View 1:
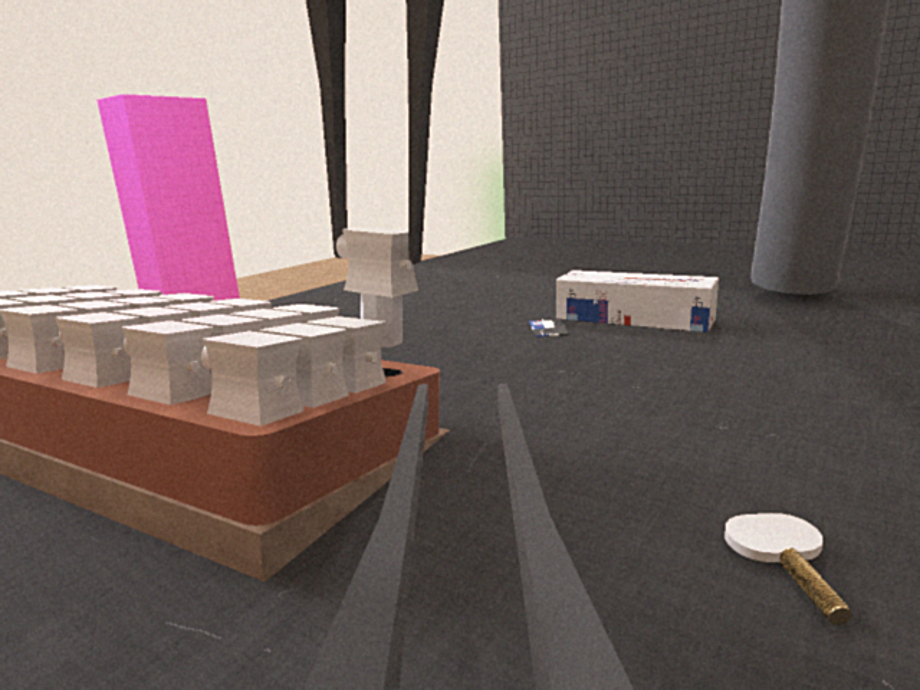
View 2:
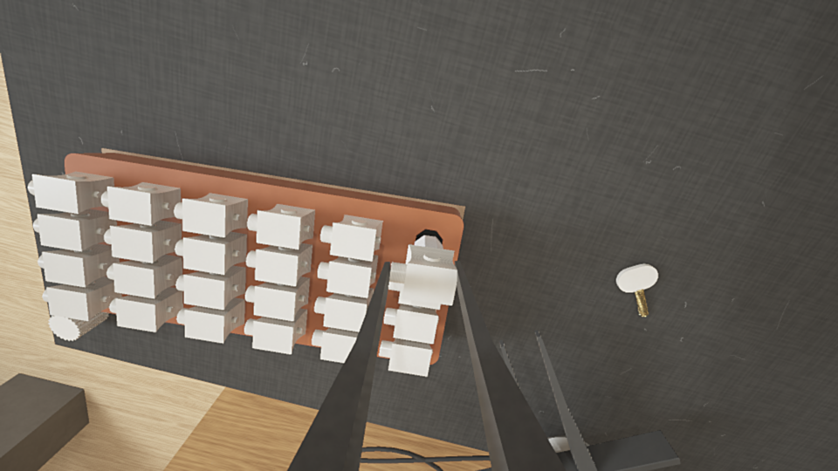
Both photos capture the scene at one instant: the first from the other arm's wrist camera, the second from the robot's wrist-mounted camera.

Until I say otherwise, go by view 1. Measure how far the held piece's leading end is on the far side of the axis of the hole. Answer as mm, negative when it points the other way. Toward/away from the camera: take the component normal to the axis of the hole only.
0.1
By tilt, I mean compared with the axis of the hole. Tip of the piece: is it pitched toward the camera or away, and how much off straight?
Away, 6°
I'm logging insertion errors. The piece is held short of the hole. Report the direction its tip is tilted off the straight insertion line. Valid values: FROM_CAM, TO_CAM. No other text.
FROM_CAM
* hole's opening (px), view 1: [382, 372]
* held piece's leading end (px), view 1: [381, 341]
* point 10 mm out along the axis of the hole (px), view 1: [381, 345]
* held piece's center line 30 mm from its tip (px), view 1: [381, 257]
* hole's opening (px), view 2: [428, 242]
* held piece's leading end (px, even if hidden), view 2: [428, 248]
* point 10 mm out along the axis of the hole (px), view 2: [428, 248]
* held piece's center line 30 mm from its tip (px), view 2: [429, 274]
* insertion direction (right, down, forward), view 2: [0.05, -0.25, 0.97]
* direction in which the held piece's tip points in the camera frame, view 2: [0.00, -0.33, 0.94]
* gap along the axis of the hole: 11.1 mm
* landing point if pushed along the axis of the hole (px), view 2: [428, 242]
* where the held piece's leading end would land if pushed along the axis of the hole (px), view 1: [381, 372]
